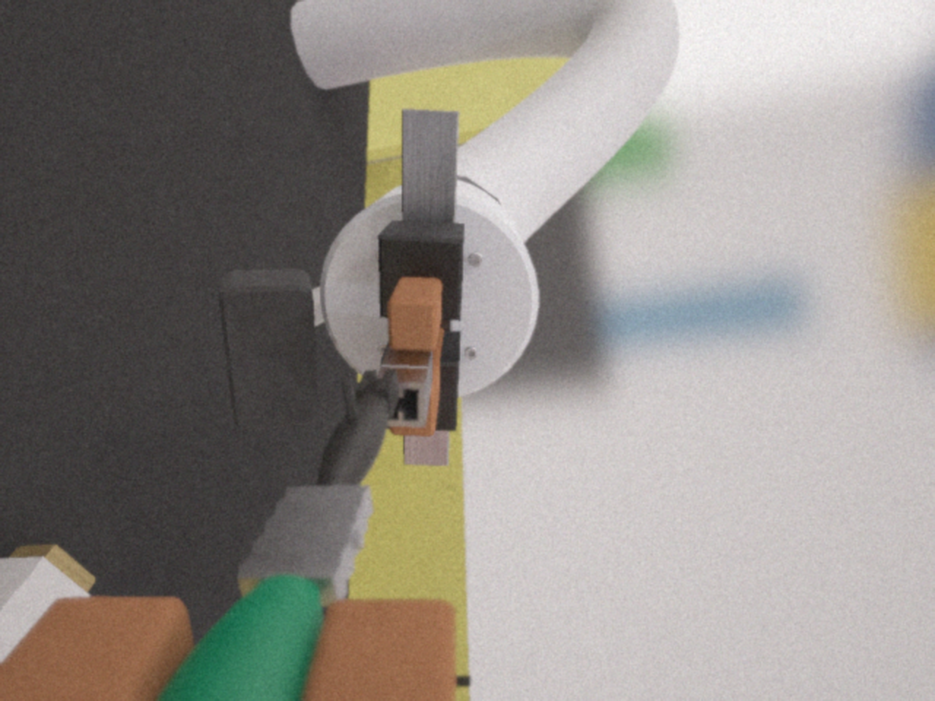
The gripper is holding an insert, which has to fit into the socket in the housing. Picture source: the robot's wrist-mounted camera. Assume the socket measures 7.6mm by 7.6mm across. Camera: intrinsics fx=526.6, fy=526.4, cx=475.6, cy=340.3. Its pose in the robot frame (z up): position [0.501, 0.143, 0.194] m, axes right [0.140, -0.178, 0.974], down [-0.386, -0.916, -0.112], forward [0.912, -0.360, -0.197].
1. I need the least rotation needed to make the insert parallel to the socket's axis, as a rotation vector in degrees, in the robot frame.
[0, 2, 0]
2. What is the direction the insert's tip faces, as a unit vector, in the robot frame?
[0.99, -0.01, -0.11]
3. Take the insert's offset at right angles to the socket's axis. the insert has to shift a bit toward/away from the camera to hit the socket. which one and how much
away, 4.1 mm
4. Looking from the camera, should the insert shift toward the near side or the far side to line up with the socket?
Far side
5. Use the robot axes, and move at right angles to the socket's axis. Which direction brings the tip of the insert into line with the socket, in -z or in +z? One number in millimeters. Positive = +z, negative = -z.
2.4
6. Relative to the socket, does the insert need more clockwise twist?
Yes.
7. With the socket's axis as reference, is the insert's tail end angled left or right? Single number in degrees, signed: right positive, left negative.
-2
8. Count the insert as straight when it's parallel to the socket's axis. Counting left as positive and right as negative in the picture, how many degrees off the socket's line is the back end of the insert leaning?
2°
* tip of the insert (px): (382, 383)
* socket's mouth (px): (400, 404)
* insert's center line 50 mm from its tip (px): (305, 554)
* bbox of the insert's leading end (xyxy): [366, 368, 399, 397]
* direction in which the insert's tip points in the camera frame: [0.03, -0.36, 0.93]
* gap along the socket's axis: 0.3 mm
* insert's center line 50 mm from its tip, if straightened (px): (320, 555)
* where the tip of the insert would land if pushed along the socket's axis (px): (383, 382)
